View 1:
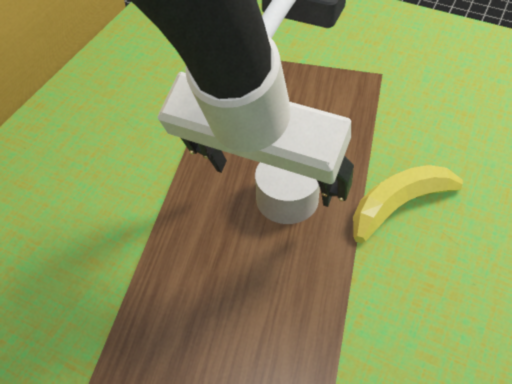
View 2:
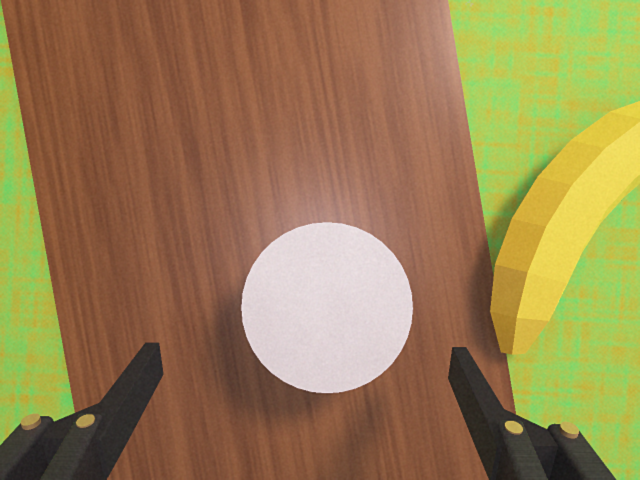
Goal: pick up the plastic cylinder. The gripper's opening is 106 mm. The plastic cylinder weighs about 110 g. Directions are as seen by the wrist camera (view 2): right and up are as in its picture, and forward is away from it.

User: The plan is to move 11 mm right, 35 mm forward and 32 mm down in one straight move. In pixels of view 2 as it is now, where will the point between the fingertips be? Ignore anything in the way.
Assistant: [332, 412]

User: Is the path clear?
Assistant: Yes

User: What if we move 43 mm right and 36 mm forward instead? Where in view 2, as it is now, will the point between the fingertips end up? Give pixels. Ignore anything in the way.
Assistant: [403, 339]

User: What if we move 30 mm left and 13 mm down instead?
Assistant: [223, 397]

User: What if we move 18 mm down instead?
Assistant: [305, 410]

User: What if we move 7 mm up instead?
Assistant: [305, 341]

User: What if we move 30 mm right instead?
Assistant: [386, 361]

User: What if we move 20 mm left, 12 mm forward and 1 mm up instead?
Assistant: [255, 349]
